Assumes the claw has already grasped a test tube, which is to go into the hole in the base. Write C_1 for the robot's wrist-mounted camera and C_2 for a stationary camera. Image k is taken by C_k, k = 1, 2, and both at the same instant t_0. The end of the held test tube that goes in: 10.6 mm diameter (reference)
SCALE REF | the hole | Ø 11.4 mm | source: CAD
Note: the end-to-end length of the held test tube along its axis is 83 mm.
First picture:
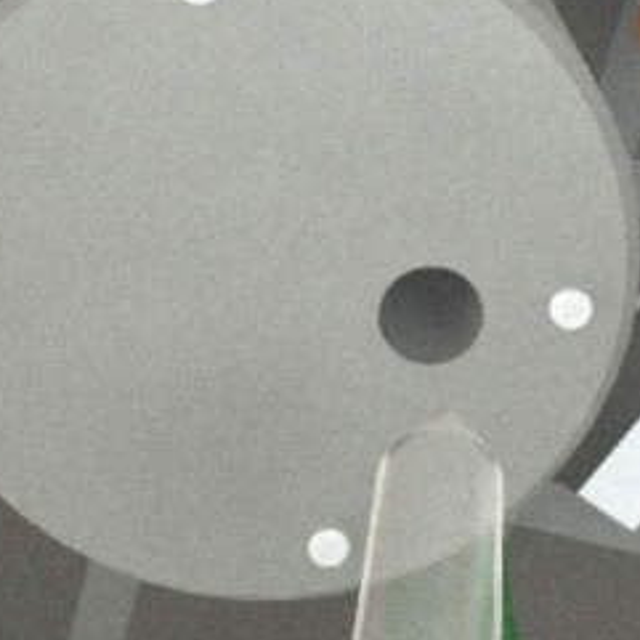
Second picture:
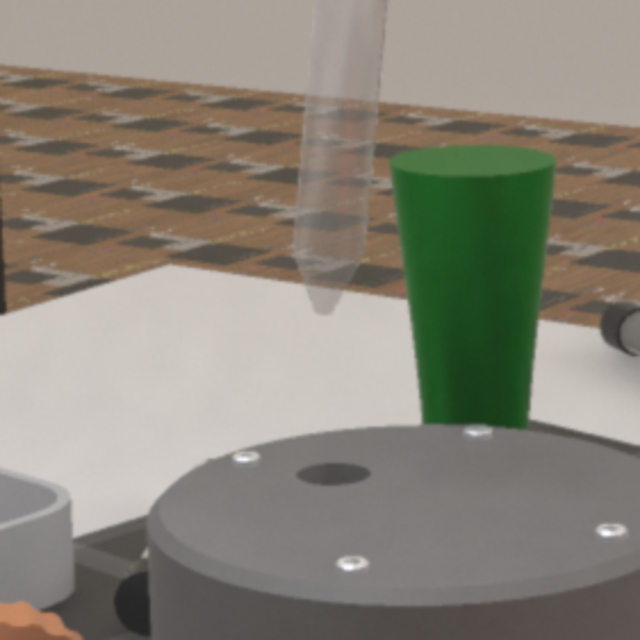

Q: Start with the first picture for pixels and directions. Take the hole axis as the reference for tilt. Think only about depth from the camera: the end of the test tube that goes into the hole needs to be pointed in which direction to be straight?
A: Away from the camera

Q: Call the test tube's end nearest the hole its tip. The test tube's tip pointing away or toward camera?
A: toward

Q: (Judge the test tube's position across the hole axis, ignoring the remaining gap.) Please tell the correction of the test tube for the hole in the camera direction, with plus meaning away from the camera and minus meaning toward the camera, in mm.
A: +2.1 mm

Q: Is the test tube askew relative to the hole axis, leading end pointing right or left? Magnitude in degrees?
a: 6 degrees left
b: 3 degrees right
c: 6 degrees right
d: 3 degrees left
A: c

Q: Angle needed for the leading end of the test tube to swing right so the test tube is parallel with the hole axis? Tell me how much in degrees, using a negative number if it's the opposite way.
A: -6
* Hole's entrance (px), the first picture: (430, 315)
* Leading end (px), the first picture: (445, 422)
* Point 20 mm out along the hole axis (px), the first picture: (441, 410)
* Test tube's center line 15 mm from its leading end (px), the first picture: (436, 524)
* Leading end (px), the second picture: (322, 312)
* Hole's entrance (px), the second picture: (333, 474)
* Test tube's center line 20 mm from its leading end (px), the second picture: (334, 182)
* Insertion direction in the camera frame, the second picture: [0.02, 0.97, 0.24]
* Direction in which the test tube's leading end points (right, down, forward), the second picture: [-0.09, 0.96, 0.26]
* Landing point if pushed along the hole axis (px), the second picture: (326, 477)
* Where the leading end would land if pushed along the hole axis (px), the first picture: (430, 297)

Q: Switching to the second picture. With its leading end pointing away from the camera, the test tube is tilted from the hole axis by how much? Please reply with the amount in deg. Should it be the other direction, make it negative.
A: 1

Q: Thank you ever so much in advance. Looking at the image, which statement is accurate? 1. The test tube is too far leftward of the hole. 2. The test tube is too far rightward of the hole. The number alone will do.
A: 1

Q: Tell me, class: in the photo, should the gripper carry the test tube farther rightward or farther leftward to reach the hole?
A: It should carry it farther rightward.
